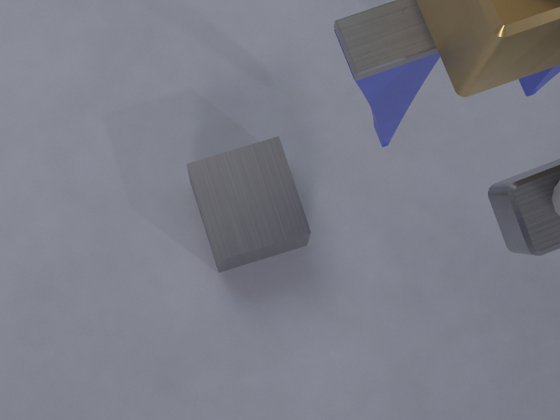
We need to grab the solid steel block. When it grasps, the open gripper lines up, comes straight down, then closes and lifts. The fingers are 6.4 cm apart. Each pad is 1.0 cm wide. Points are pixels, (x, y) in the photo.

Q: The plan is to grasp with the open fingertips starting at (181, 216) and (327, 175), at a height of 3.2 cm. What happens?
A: The fingers miss it, and close on air.
